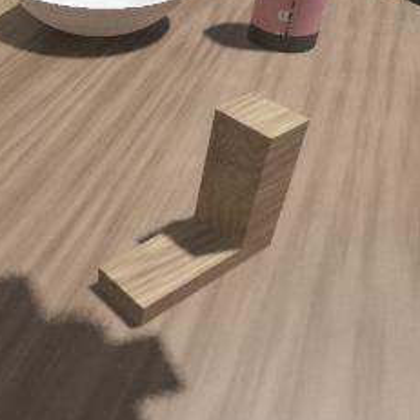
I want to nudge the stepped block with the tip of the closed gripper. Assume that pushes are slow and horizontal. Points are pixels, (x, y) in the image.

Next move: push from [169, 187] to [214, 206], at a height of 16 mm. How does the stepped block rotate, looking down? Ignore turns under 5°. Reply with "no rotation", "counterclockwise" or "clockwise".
clockwise

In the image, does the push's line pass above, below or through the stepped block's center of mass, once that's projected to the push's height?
Above it

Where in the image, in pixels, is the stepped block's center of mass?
[223, 205]
